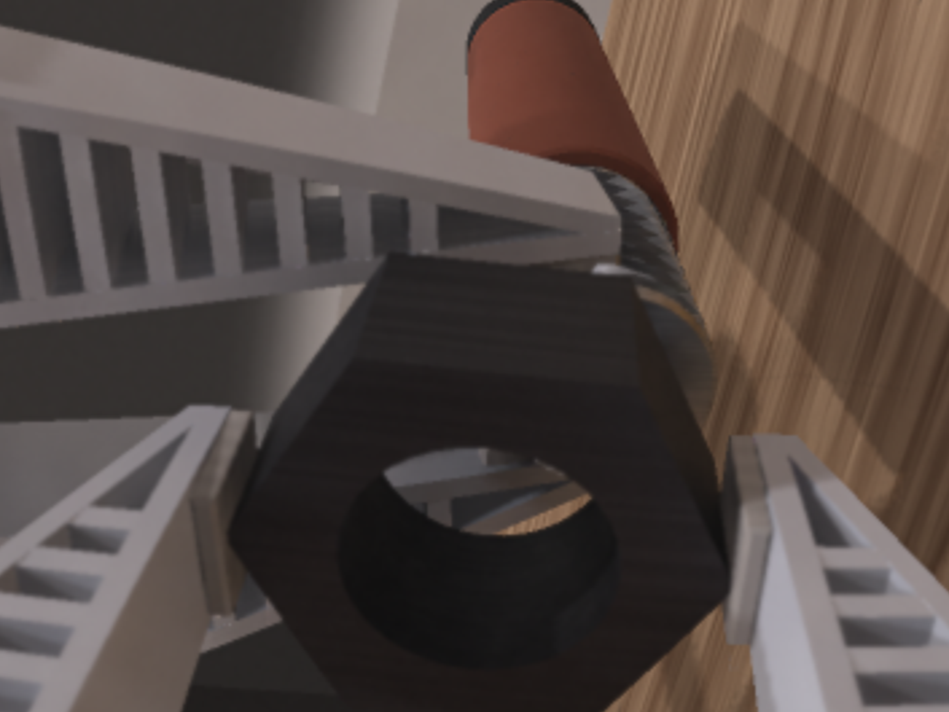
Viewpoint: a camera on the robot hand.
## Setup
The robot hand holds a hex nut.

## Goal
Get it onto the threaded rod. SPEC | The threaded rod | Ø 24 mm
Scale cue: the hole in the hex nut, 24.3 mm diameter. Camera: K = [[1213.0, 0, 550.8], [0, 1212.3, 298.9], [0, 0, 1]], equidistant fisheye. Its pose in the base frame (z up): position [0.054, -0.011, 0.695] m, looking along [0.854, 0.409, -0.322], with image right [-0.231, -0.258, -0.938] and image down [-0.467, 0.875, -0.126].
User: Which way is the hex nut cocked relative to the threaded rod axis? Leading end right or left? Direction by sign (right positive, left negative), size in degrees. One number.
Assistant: 5
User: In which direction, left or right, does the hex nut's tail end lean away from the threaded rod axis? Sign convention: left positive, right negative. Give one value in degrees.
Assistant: 5
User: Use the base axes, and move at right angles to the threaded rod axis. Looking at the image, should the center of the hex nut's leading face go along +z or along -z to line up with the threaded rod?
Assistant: -z
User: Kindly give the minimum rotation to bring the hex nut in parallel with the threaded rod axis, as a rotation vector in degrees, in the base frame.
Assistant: [0, -5, 2]
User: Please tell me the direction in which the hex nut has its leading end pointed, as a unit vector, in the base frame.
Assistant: [0.97, -0.03, -0.25]
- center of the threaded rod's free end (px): (608, 391)
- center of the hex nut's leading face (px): (493, 437)
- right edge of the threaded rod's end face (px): (712, 376)
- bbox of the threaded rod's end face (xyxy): [501, 295, 712, 478]
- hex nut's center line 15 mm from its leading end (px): (482, 529)
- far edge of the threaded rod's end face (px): (617, 477)
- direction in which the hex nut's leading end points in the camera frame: [0.02, -0.44, 0.90]
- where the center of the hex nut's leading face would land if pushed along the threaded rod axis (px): (492, 414)
